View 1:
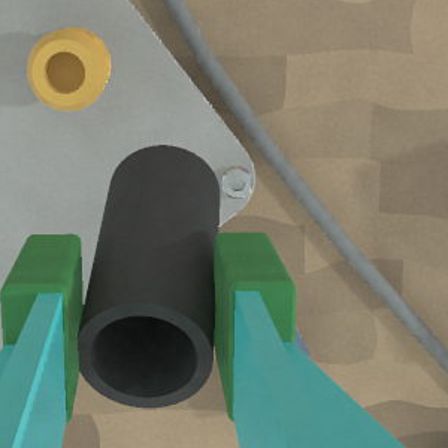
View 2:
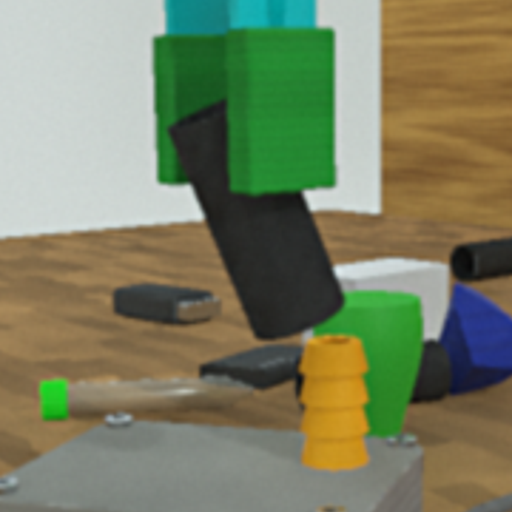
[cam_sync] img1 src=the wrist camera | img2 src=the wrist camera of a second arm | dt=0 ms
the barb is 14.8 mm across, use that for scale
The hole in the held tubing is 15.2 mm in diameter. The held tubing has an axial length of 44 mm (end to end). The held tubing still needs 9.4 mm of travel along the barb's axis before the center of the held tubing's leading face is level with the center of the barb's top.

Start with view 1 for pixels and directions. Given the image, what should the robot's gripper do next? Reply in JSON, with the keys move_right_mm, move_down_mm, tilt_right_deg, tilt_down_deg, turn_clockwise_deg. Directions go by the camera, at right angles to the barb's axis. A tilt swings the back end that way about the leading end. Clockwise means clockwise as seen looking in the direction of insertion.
{"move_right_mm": -17.6, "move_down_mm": -19.9, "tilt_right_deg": 5, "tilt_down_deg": -21, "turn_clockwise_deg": 0}

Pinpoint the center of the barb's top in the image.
(64, 73)

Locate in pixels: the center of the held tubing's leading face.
(164, 193)

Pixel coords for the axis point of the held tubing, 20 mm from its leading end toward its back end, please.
(156, 259)

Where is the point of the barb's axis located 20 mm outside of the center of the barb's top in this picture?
(54, 81)

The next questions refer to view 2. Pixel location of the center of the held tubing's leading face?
(300, 318)

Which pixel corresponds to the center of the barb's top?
(333, 340)

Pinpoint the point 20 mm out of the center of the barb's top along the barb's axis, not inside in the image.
(332, 248)

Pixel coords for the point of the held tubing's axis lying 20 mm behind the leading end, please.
(262, 225)

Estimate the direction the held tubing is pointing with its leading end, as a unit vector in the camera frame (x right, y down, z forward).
[0.38, 0.88, 0.30]

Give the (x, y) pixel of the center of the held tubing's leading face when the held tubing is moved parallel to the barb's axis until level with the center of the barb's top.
(300, 366)

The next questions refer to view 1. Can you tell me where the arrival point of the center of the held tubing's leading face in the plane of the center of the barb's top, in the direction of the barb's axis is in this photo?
(163, 184)
